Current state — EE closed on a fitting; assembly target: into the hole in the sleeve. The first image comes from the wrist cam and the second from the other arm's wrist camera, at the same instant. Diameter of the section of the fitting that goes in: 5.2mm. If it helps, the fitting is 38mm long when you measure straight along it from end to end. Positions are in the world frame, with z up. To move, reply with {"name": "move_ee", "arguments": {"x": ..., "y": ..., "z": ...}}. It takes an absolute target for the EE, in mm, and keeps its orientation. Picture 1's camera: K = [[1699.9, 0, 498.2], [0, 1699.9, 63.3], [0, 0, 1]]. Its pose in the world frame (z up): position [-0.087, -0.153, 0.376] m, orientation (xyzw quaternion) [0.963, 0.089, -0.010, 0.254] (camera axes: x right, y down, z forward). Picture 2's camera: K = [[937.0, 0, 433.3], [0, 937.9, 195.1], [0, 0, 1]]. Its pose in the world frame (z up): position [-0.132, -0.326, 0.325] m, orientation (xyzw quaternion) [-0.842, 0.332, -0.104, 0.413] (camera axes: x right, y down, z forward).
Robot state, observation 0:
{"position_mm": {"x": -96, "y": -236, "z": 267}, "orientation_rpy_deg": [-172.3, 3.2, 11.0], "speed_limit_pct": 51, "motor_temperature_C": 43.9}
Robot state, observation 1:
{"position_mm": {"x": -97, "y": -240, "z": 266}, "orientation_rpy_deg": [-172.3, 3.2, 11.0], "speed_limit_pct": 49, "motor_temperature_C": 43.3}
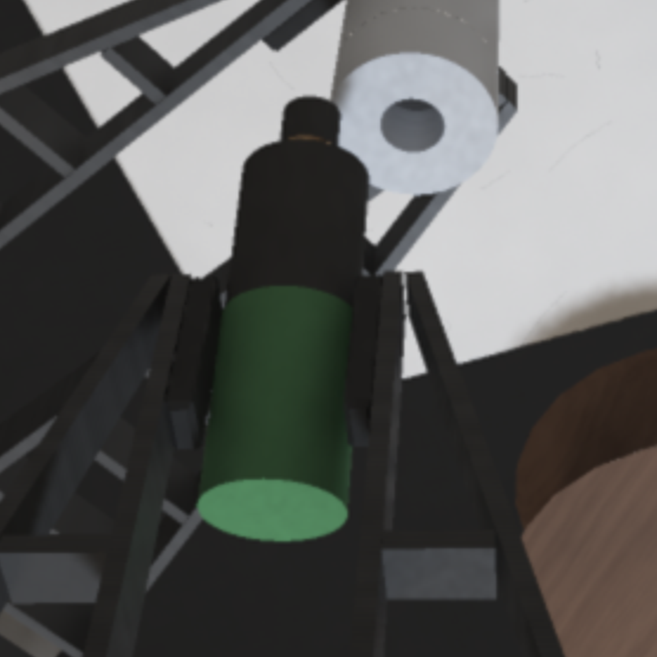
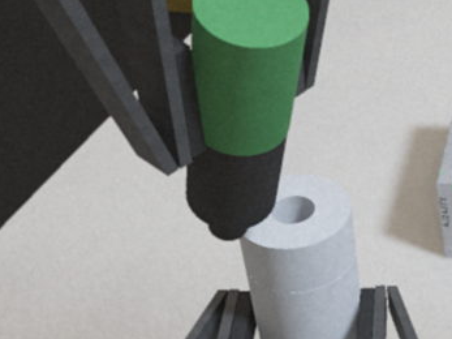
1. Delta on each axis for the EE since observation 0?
{"x": -1, "y": -4, "z": -1}
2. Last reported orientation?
[-172.3, 3.2, 11.0]
